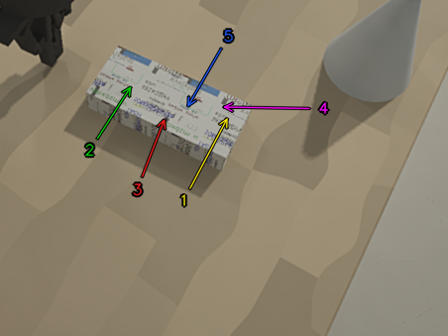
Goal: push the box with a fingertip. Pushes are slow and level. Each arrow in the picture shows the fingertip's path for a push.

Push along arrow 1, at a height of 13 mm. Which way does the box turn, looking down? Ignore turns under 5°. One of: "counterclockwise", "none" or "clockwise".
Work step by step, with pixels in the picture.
The push goes from (189, 188) to (226, 119).
In the picture, it goes mostly up.
The center of mass is at (168, 106).
The push's line passes right of the center of mass.
Pushing up, right of the center of mass, turns it counterclockwise.
Answer: counterclockwise
